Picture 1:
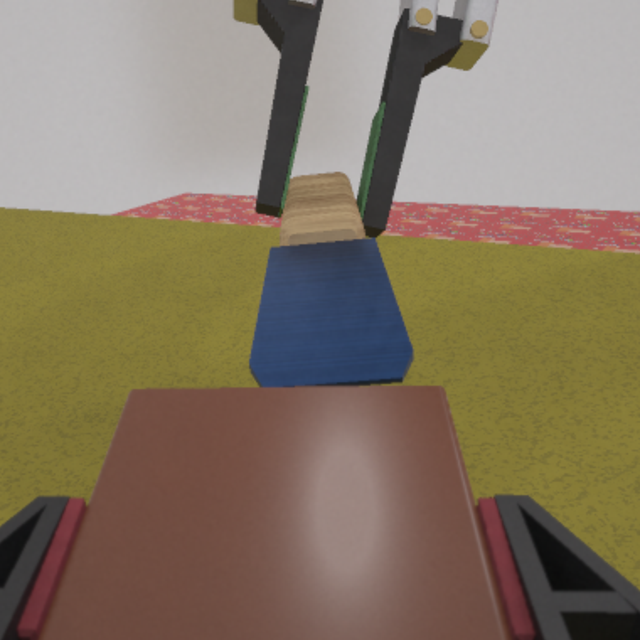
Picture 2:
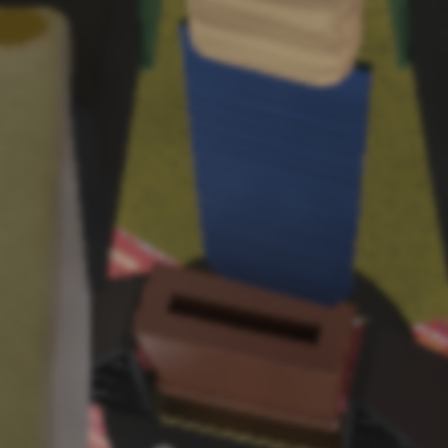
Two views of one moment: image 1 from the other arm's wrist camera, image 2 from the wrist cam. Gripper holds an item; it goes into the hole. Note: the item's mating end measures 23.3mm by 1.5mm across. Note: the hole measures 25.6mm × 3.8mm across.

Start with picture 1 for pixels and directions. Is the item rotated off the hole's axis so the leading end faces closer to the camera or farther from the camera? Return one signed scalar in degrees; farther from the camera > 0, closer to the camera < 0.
-10
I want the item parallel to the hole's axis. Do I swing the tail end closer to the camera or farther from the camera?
Closer
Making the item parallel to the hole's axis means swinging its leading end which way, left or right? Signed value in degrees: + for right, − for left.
0
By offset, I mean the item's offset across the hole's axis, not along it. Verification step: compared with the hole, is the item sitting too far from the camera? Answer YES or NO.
YES
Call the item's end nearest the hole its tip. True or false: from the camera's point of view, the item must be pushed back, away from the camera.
False
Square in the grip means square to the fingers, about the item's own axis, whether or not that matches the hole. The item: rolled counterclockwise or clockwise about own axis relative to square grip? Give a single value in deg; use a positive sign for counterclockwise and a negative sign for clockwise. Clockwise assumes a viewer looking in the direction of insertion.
-18
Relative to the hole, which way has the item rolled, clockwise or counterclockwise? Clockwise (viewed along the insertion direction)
Clockwise
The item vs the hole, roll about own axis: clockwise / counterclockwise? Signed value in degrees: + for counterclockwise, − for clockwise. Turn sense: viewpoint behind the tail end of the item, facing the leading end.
-4
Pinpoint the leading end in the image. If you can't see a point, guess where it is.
(332, 385)
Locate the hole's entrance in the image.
(287, 432)
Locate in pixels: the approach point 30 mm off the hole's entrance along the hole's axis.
(293, 305)
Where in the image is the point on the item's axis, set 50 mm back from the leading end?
(324, 273)
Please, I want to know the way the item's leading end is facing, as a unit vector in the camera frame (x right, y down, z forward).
[-0.05, 0.31, -0.95]
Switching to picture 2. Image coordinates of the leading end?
(277, 291)
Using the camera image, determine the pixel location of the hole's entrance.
(243, 319)
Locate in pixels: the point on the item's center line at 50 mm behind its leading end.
(276, 135)
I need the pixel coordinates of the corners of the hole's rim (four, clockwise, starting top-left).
(172, 291), (322, 324), (317, 346), (166, 312)
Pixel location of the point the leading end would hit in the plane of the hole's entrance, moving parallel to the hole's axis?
(280, 310)
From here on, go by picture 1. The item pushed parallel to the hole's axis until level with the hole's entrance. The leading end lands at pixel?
(335, 451)
